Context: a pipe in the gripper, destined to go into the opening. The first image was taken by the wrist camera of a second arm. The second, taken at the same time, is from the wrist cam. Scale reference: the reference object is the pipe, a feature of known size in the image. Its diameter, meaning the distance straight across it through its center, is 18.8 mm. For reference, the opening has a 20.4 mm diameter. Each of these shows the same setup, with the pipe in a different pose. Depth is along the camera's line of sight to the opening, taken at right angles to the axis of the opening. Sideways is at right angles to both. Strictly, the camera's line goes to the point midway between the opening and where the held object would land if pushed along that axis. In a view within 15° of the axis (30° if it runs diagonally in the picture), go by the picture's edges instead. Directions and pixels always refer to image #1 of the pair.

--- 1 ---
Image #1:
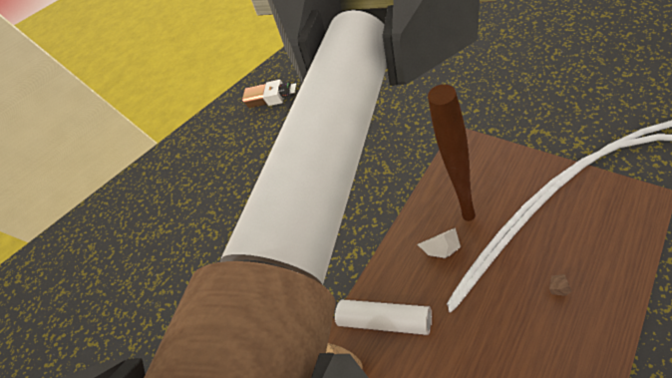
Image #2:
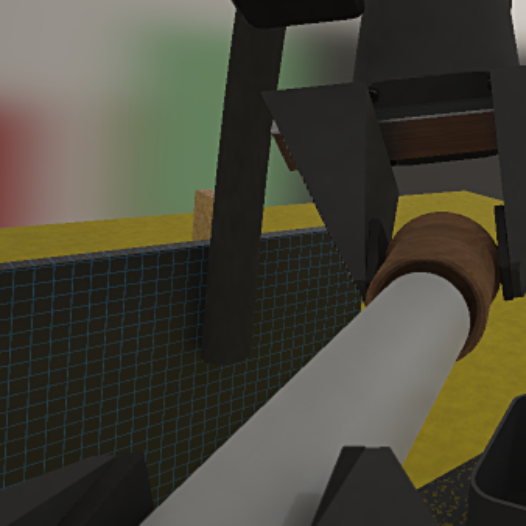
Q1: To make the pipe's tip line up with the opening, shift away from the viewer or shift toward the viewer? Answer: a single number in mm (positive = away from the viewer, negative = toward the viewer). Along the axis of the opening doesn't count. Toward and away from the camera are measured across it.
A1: 0.0

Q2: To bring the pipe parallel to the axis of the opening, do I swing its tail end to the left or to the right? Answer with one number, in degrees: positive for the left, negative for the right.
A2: 2

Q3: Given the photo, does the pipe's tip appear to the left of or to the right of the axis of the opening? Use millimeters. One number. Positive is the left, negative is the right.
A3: 0.0

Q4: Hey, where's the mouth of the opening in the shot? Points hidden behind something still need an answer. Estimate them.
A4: (266, 292)

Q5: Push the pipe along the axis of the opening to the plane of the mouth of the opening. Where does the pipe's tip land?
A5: (266, 292)

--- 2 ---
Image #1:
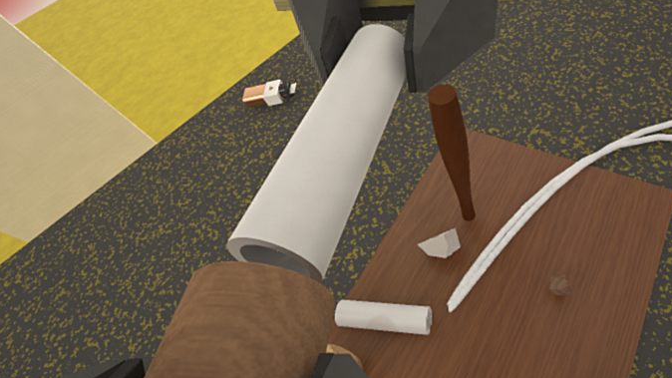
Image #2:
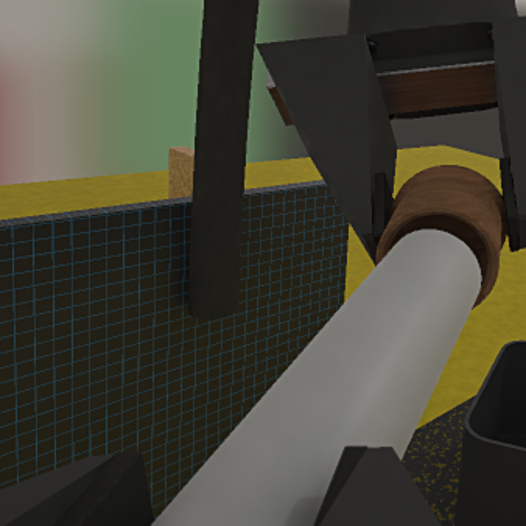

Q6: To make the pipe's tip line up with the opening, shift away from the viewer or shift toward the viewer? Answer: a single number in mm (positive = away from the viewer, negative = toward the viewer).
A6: 0.3

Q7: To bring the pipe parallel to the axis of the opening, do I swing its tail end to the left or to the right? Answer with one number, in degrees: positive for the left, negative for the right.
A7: 9

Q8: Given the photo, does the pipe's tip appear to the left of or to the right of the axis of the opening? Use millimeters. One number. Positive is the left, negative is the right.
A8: 0.2

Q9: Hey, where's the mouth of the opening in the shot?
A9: (266, 292)

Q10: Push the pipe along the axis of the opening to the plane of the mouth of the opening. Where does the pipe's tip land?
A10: (266, 291)

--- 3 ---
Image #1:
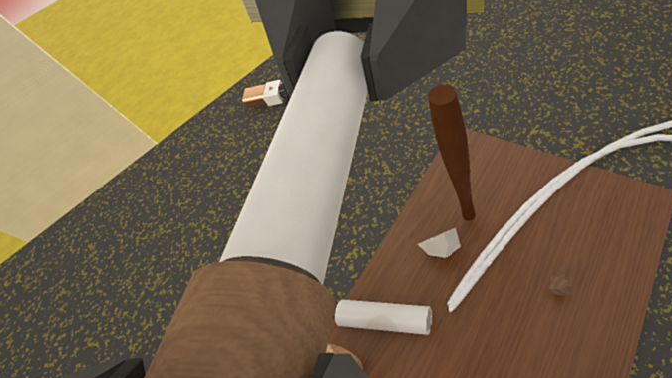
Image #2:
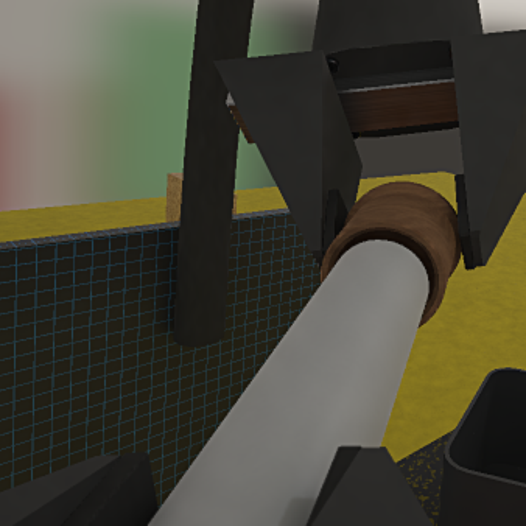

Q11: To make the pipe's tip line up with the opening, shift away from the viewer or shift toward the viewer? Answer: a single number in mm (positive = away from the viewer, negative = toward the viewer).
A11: 0.0

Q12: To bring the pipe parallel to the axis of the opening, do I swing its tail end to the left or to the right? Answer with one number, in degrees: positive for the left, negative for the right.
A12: 0

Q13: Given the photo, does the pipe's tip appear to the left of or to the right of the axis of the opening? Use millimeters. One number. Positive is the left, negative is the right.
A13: 0.0

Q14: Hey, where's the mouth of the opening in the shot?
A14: (266, 292)

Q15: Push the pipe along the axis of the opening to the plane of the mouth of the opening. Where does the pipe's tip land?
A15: (266, 292)
